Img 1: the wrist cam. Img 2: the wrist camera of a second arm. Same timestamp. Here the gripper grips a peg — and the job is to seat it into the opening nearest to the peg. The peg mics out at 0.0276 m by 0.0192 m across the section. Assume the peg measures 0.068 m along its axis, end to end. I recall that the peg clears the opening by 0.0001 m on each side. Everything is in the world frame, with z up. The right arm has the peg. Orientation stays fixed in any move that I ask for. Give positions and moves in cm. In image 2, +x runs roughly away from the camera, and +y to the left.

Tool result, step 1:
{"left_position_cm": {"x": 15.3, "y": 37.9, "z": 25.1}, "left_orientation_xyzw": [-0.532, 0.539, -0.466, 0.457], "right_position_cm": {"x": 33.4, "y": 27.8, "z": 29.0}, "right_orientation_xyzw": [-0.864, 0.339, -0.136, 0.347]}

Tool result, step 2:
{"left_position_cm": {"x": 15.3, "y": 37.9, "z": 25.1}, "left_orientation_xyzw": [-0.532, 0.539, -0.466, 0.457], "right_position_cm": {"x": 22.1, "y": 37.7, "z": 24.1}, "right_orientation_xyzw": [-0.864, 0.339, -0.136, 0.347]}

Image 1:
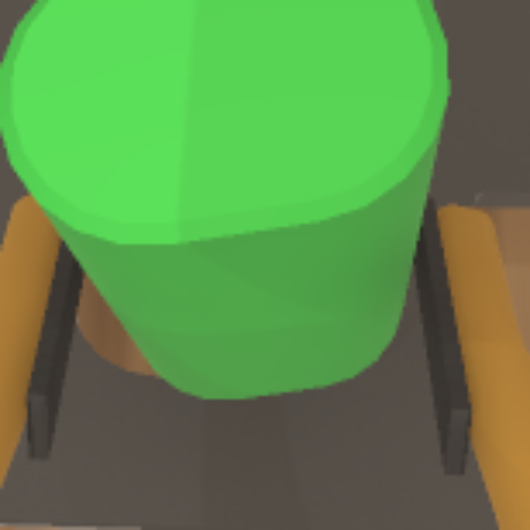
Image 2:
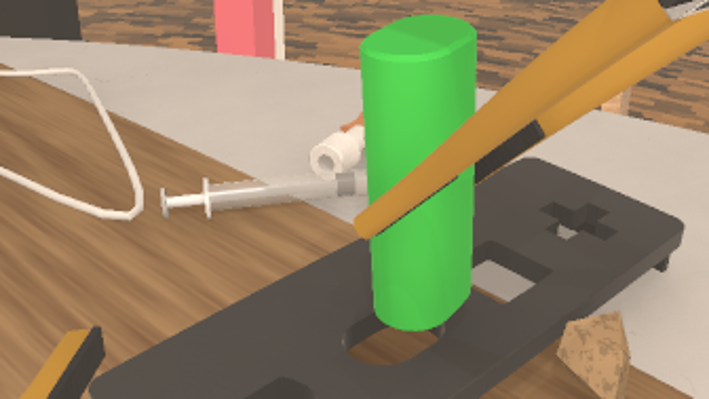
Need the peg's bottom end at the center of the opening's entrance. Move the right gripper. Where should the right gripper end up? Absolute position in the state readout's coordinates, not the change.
{"x": 21.8, "y": 38.4, "z": 23.3}
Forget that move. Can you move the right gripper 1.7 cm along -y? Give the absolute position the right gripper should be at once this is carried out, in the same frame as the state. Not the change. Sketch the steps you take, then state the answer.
Now at {"x": 22.1, "y": 37.7, "z": 24.1}
Move by {"x": 0.0, "y": -1.7, "z": 0.0}
x: 22.1 + 0.0 = 22.1
y: 37.7 - 1.7 = 36.0
z: 24.1 + 0.0 = 24.1
=> {"x": 22.1, "y": 36.0, "z": 24.1}
